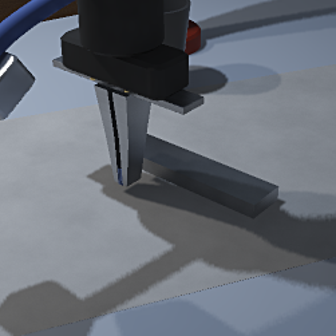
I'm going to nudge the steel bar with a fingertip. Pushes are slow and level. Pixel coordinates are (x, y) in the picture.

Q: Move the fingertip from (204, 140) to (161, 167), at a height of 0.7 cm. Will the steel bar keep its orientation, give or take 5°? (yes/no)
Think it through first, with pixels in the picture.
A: In the picture, it goes mostly left.
The center of mass is at (190, 170).
The push's line passes above the center of mass.
Pushing left, above the center of mass, turns it counterclockwise.
Answer: no
